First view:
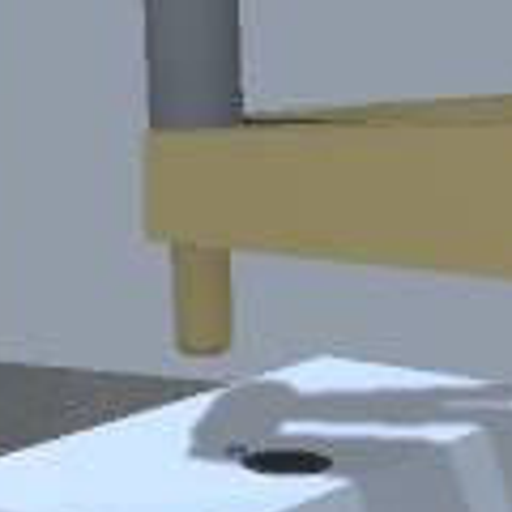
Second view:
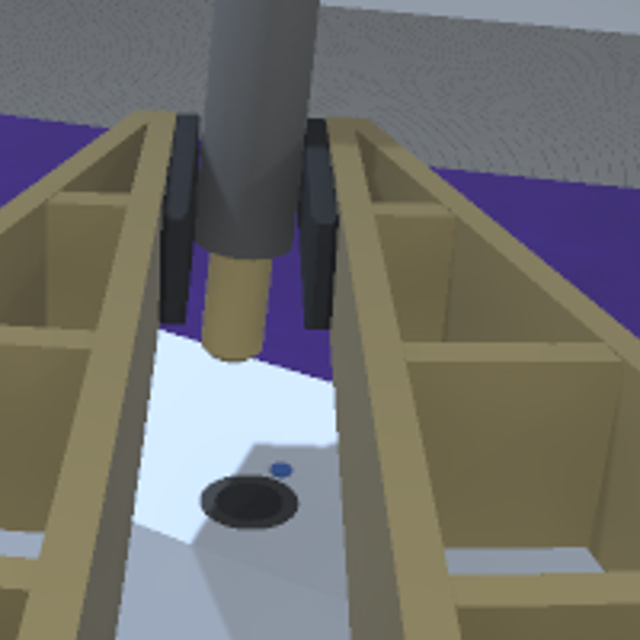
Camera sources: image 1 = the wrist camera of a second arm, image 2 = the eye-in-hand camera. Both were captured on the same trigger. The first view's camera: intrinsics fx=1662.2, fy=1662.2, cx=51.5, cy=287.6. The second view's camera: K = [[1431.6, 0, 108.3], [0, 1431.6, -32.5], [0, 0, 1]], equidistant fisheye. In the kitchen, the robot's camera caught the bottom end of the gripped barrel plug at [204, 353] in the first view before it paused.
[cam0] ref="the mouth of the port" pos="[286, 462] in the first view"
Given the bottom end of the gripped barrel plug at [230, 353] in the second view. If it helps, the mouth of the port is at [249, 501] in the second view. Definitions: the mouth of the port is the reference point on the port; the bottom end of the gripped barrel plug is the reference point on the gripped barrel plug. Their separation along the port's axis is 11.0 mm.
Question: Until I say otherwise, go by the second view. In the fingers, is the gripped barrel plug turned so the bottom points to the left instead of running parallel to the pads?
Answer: yes
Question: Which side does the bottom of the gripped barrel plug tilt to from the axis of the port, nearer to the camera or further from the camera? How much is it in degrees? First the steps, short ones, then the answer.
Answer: If it were straight, the gripped barrel plug would be seen about 61° from end-on
It's seen about 64° from end-on
Its back end leans 64 - 61 = 3° further from the camera, so its bottom points nearer to the camera
Answer: 3 deg nearer
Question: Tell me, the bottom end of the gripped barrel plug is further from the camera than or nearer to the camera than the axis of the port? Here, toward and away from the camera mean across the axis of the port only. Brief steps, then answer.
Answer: The second view: bottom at [230, 353], port at [249, 501]
The first view: bottom at [204, 353], port at [286, 462]
Let g be the gap along the axis, d the offset away from the second view's camera, and s the offset to the right in the second view
s ≈ -2.4 mm
In the second view it looks 13.3 mm out along the axis: 0.82 g + 0.57 d + 0.01 s = 13.3
In the first view it looks -7.6 mm across the axis (right is positive): -0.99 d + 0.1 s = -7.6
Solving: g = 11.1 mm, d = 7.4 mm
Answer: further
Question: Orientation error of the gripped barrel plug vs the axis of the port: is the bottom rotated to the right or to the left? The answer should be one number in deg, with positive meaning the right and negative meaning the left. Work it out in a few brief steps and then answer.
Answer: Bottom at [230, 353]
30 mm back along its center line: [264, 27]
If it were straight, that would be at [243, 29]
The difference has a component of 20.7 px to the right
At about 12.11 px/mm, that's 20.7 / 12.11 = 1.7 mm
Its back end leans asin(1.7 / 30) = 3° that way, so its bottom points to the left
Answer: -3
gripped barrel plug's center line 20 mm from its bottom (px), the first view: [196, 139]
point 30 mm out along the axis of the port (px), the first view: [286, 149]
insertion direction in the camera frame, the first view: [0.02, 0.98, 0.18]
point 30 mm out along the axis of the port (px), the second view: [266, 189]
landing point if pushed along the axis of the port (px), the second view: [225, 456]
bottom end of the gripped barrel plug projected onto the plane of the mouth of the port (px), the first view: [205, 466]
